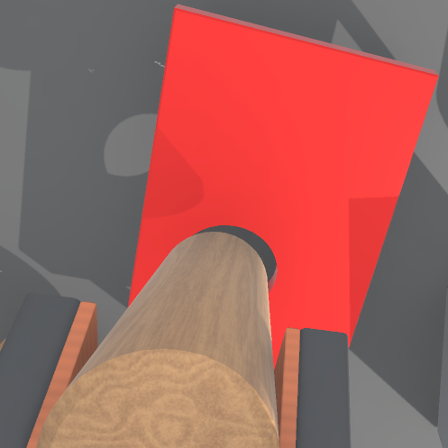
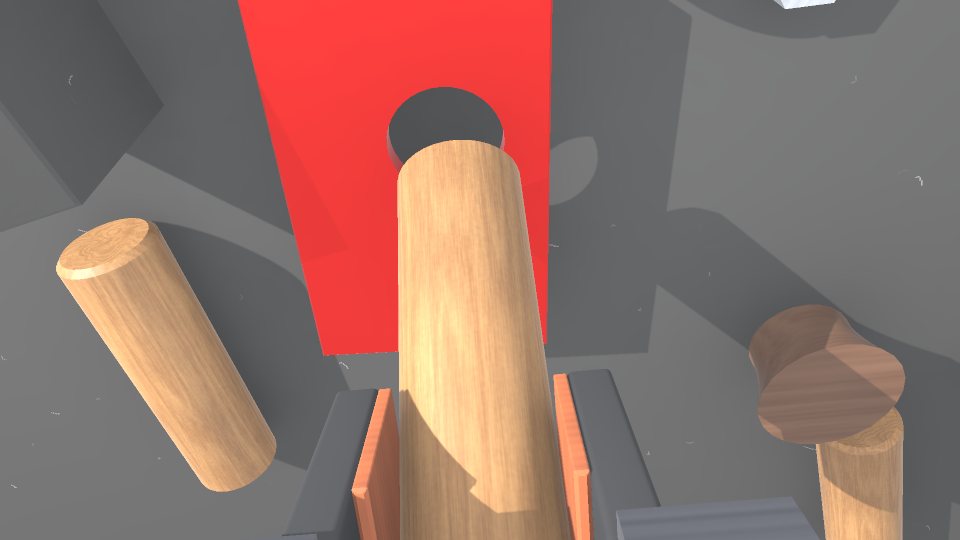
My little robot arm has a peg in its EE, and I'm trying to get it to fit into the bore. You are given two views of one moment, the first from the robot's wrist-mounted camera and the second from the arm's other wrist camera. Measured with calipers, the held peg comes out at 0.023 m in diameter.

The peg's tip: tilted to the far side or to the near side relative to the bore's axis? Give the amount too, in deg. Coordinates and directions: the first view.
far side, 19.1°

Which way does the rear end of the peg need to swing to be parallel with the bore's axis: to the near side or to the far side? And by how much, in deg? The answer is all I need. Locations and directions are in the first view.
far side, 19.1°

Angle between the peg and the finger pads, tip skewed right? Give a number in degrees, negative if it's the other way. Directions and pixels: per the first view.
0.9

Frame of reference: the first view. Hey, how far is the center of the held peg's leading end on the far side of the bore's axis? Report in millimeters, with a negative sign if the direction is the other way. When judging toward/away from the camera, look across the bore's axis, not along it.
-2.4

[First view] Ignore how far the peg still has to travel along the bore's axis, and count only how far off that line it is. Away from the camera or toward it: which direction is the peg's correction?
Away from the camera.
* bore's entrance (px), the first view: (226, 269)
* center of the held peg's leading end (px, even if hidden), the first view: (214, 283)
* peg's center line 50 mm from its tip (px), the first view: (190, 364)
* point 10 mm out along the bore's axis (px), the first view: (223, 293)
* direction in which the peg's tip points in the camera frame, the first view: [-0.14, -0.10, 0.98]
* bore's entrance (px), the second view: (445, 143)
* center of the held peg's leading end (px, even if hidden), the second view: (458, 177)
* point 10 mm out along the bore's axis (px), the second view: (445, 167)
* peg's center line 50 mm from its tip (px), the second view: (477, 429)
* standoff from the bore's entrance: 10.2 mm
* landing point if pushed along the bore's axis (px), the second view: (458, 153)
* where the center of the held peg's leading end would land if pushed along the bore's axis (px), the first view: (218, 259)

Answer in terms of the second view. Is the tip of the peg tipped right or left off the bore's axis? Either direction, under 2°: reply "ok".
left

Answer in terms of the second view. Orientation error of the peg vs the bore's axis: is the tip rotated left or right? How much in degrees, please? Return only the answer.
left, 3.2°
